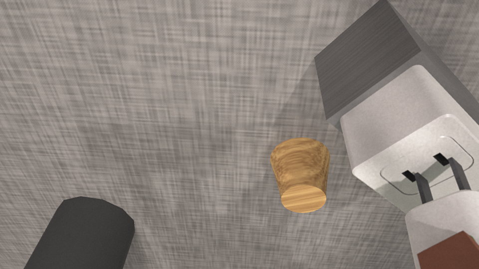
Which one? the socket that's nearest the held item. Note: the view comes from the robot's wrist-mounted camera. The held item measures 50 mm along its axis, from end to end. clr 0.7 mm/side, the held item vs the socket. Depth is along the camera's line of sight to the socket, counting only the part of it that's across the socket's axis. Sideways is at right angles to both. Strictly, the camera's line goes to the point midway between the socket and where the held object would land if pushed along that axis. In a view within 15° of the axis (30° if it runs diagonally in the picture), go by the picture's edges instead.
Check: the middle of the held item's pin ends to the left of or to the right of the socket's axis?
Right
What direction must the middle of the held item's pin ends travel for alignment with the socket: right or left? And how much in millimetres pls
3.3 mm left
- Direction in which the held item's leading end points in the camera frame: [0.16, -0.69, 0.71]
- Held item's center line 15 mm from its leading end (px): (448,203)
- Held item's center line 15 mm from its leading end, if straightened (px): (453,202)
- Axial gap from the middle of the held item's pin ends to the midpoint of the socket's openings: 1.8 mm
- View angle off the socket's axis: 51°
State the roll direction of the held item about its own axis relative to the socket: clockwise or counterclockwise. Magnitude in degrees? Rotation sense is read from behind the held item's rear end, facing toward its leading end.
1° counterclockwise
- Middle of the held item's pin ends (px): (437,169)
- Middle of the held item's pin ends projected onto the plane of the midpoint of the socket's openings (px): (435,165)
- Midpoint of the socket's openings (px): (425,168)
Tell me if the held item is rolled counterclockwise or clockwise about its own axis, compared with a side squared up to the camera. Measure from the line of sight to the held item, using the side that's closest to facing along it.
Counterclockwise
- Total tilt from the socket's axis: 6°
